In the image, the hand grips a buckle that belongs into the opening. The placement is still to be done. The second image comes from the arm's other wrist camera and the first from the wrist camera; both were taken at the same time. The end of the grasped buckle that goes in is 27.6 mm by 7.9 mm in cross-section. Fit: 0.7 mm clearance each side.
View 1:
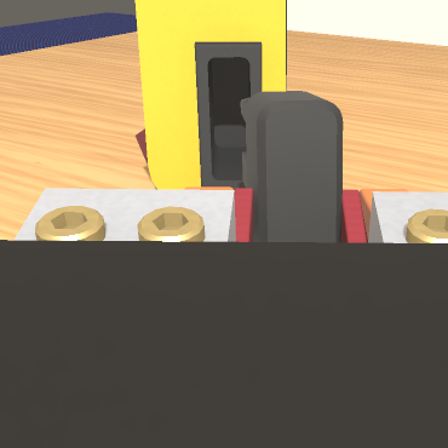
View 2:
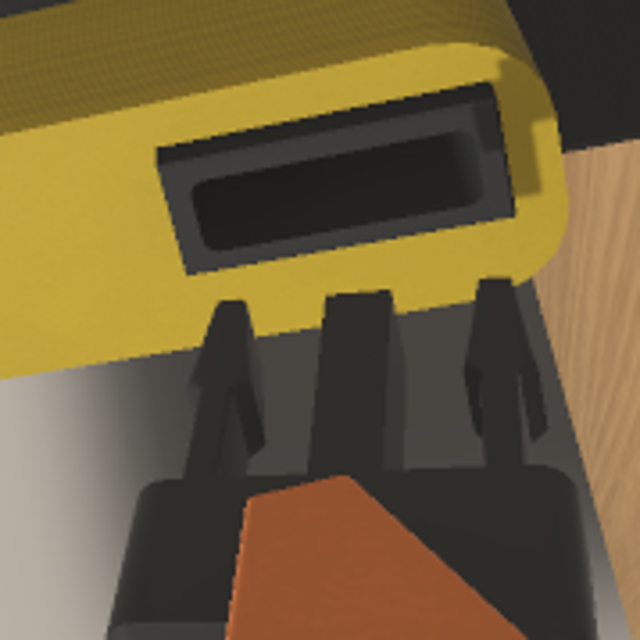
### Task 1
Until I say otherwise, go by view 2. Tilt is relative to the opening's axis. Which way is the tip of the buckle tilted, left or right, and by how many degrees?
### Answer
Right, 9 degrees
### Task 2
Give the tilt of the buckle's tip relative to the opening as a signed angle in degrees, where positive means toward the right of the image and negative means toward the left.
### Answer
+9°
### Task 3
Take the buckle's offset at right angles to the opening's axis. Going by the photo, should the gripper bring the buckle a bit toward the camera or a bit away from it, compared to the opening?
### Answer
A bit away from the camera, 6 mm.
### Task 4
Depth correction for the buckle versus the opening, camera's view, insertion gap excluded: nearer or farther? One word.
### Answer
farther
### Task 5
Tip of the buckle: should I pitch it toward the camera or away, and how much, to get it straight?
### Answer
Toward, 4°
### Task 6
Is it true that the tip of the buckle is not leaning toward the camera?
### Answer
Yes
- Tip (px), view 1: (263, 165)
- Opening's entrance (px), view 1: (230, 121)
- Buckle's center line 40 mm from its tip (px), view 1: (297, 218)
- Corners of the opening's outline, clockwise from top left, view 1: (207, 57), (249, 57), (251, 180), (212, 180)
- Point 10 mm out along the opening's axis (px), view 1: (230, 133)
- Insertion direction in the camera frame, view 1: [-0.09, -0.40, 0.91]
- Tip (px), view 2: (366, 326)
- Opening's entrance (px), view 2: (335, 193)
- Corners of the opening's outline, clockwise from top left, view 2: (187, 183), (473, 127), (486, 202), (206, 254)
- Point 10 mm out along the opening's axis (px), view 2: (347, 246)
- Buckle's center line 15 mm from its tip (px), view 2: (359, 431)
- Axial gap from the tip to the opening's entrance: 31 mm
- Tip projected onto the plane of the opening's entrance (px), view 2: (324, 143)
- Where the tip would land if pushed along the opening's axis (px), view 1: (257, 120)
